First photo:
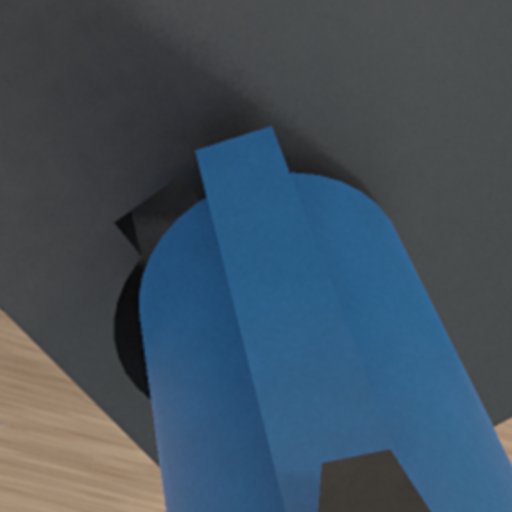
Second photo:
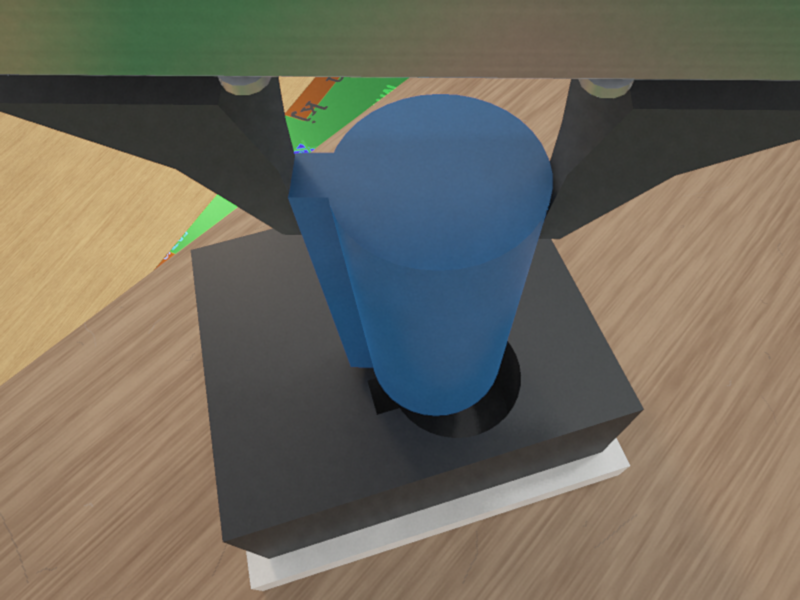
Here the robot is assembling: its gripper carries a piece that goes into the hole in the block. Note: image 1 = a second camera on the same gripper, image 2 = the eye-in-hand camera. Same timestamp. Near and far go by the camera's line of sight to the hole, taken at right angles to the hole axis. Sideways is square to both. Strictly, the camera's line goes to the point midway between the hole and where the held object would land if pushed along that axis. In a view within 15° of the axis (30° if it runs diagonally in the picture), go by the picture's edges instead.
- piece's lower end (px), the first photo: (271, 295)
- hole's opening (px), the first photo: (242, 321)
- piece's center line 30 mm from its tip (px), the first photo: (314, 441)
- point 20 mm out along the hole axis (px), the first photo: (271, 407)
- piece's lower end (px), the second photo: (435, 352)
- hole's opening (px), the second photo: (454, 372)
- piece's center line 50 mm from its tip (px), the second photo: (436, 262)
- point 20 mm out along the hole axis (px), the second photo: (456, 342)
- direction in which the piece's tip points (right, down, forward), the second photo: [0.05, 0.47, 0.88]
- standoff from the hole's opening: 4 mm
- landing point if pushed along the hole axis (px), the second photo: (435, 358)
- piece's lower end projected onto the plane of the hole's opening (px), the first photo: (265, 280)
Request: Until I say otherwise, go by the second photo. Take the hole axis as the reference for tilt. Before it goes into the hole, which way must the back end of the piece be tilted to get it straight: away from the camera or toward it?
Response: The back end must be tilted 3° away from the camera.
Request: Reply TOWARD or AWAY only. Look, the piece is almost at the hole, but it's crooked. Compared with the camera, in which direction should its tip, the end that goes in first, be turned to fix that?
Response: TOWARD
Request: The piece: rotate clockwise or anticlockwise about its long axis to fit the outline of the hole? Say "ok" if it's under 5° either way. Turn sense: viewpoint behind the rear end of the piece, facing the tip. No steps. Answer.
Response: anticlockwise
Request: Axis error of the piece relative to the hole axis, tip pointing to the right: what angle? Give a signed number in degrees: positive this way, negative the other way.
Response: -1
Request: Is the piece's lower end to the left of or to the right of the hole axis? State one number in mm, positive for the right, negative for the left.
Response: -6
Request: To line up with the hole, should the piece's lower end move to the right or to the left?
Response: right
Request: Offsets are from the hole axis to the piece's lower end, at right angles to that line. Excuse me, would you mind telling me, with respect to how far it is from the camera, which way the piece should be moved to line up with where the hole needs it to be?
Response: Nearer the camera
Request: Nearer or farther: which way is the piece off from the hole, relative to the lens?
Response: Farther
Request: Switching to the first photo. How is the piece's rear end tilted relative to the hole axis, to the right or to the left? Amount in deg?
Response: left, 3°
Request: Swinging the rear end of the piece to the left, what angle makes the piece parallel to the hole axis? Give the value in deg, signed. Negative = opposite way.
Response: -3
